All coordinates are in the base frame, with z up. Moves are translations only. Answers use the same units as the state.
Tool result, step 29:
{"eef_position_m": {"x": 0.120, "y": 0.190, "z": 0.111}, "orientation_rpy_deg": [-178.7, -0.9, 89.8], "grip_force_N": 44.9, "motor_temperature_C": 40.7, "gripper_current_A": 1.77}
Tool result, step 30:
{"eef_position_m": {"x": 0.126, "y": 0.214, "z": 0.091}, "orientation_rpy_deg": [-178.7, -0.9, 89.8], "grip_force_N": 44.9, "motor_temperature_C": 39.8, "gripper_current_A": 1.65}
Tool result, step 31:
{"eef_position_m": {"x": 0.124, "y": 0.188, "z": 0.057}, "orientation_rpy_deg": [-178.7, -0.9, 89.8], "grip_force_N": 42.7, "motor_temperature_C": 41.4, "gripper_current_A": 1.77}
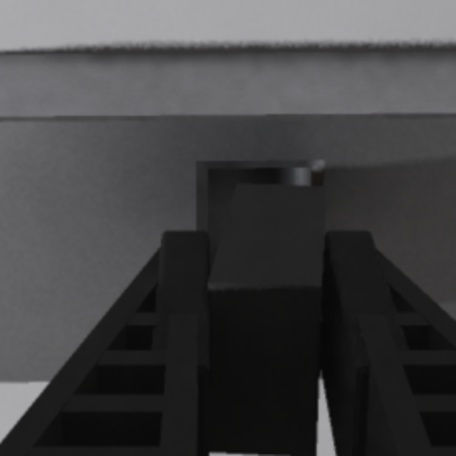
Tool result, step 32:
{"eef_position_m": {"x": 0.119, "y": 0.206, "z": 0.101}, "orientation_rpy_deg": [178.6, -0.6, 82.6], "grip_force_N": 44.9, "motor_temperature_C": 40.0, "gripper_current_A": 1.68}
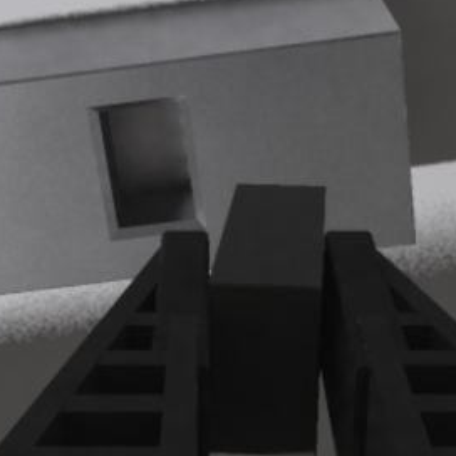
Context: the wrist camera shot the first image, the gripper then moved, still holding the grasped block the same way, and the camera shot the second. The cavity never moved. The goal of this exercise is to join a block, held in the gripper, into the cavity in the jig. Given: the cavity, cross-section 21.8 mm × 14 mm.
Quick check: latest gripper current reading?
1.68 A
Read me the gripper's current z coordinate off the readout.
0.101
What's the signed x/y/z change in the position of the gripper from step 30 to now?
{"x": -0.007, "y": -0.008, "z": 0.010}
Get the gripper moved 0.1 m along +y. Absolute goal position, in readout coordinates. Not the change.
{"x": 0.119, "y": 0.306, "z": 0.101}
